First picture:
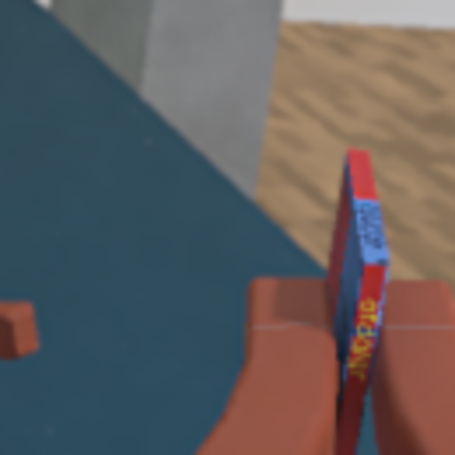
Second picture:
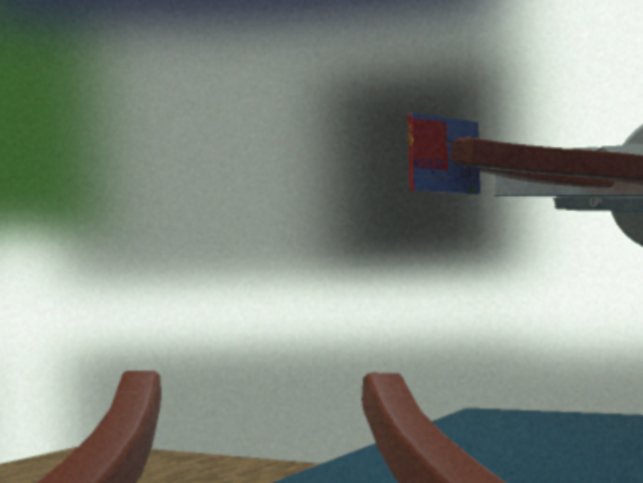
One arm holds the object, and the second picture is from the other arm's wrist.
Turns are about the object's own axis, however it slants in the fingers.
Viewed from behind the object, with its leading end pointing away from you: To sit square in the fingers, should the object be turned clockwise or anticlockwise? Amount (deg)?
8° anticlockwise

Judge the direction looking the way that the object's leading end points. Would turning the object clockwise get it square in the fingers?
no

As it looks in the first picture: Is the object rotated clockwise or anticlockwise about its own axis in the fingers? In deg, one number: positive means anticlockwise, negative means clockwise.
-8

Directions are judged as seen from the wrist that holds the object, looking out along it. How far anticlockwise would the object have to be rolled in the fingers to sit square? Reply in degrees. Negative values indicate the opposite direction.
+8
